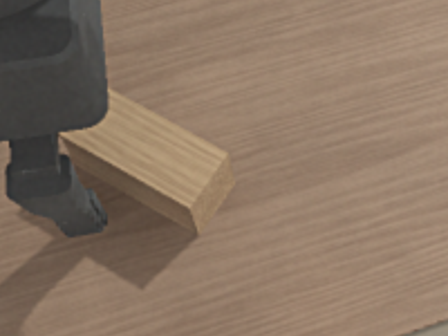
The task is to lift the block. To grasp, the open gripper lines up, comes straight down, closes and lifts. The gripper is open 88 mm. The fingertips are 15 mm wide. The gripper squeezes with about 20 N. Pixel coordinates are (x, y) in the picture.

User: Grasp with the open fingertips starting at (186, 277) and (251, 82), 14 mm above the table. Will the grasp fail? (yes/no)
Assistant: no
